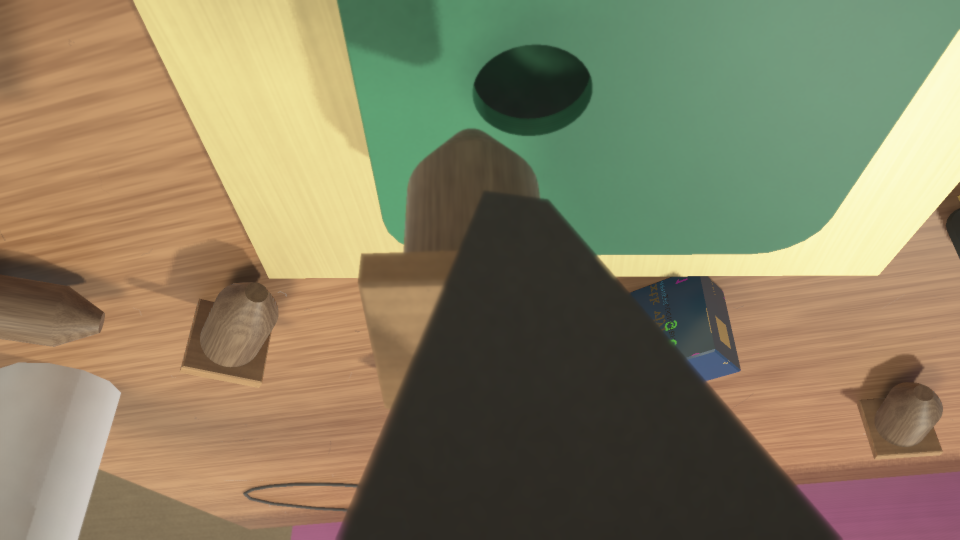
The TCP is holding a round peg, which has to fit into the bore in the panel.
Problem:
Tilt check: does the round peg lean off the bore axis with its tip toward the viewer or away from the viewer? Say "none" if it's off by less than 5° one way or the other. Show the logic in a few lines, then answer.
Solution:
If it were straight, the round peg would be seen about 47° from end-on
It's seen about 38° from end-on
Its back end leans 47 - 38 = 9° toward the viewer, so its tip points away from the viewer
Answer: Away

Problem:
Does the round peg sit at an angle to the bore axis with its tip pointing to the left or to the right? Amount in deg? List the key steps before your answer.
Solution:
Tip at (471, 145)
10 mm back along its center line: (472, 181)
If it were straight, that would be at (470, 188)
The difference has a component of 2.2 px to the right
At about 5.81 px/mm, that's 2.2 / 5.81 = 0.4 mm
Its back end leans asin(0.4 / 10) = 2° that way, so its tip points to the left
Answer: Left, 2°

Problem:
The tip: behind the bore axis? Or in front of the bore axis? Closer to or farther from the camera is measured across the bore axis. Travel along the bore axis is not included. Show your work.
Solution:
Tip at (471, 145), bore at (532, 93)
Gap along the axis ≈ 14.4 mm
Pushed straight in, it lands at (471, 90)
Its miss has a component of 5.2 px toward the viewer
Scale that way ≈ 3.96 px/mm
Offset = 5.2 / 3.96 = 1.3 mm
Answer: In front
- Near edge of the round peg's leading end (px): (470, 128)
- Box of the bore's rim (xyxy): [472, 44, 592, 135]
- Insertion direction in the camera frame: [0.00, -0.84, 0.55]
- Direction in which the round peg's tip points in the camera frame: [-0.03, -0.74, 0.67]
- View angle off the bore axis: 43°
